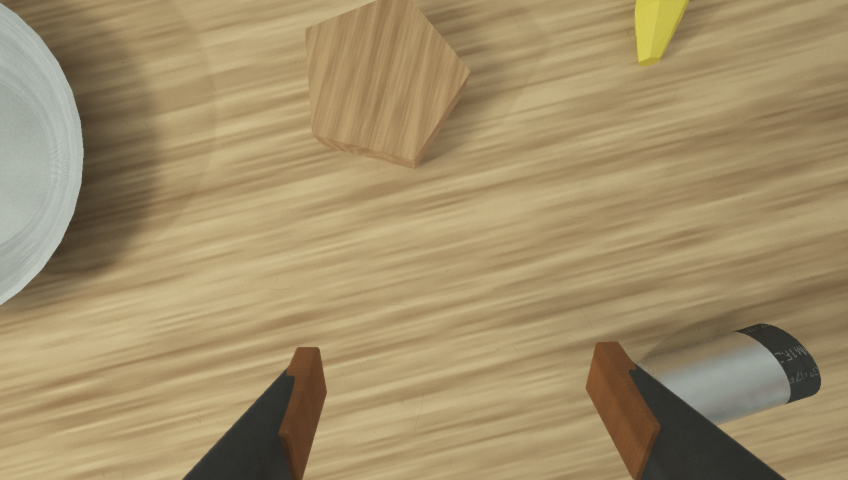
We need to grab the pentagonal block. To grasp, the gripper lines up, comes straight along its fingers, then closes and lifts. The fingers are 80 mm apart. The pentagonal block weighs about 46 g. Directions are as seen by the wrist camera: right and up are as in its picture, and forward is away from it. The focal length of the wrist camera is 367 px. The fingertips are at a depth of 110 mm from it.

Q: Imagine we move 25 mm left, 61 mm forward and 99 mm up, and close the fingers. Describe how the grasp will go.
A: It's held firmly, and lifts cleanly.

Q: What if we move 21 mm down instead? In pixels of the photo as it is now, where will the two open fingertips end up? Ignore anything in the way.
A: (323, 438) and (589, 433)

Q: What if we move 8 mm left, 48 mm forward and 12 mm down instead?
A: (336, 357) and (522, 354)
